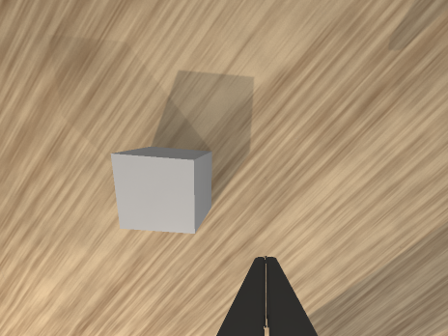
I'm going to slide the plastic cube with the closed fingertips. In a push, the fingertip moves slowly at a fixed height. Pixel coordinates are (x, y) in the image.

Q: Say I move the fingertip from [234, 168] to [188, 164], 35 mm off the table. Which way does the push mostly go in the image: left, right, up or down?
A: left

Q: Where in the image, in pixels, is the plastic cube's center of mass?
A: [170, 185]

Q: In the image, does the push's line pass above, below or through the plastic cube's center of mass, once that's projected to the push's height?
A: Above it

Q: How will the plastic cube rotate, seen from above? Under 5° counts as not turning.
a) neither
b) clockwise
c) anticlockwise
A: c
